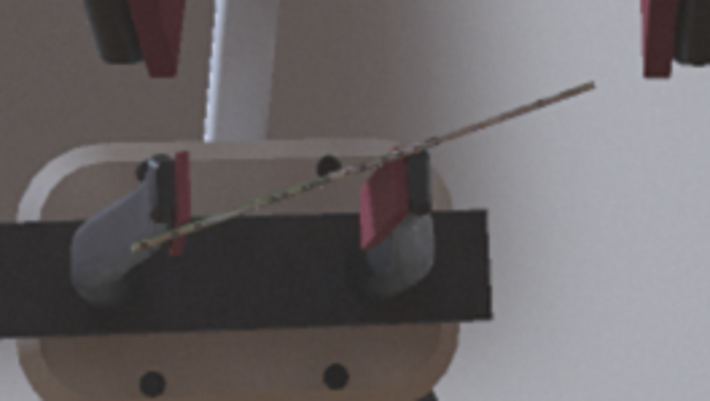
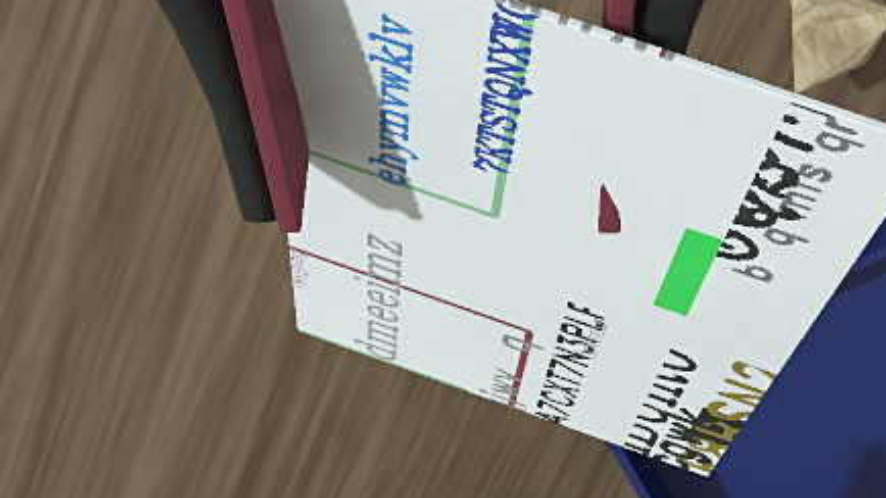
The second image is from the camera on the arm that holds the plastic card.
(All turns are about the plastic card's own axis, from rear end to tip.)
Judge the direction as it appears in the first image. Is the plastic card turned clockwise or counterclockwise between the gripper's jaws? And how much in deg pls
Counterclockwise, 18.2°
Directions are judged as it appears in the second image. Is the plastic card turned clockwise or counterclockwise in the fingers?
Clockwise
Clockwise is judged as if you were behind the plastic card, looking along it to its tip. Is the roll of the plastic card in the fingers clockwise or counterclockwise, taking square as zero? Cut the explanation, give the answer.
Clockwise
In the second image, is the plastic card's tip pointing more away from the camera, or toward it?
Away
